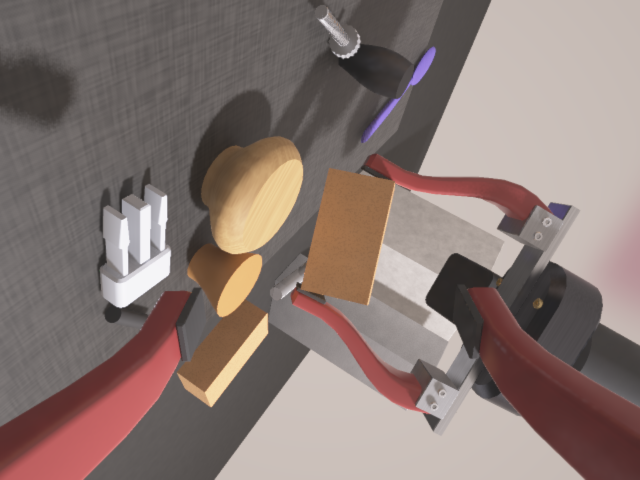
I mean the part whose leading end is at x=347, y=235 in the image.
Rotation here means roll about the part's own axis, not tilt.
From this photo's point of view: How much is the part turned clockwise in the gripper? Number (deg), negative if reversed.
-17
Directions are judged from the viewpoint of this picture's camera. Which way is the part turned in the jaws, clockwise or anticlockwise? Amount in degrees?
anticlockwise, 17°
